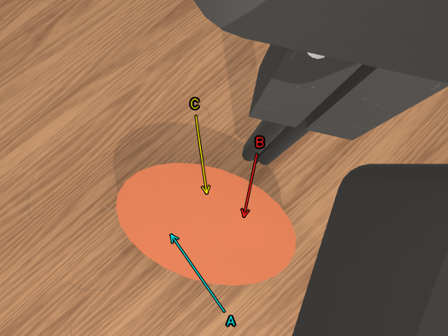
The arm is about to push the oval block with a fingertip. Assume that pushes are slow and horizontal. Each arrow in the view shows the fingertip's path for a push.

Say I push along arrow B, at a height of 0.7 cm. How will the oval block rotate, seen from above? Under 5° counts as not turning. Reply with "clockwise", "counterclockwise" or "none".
clockwise
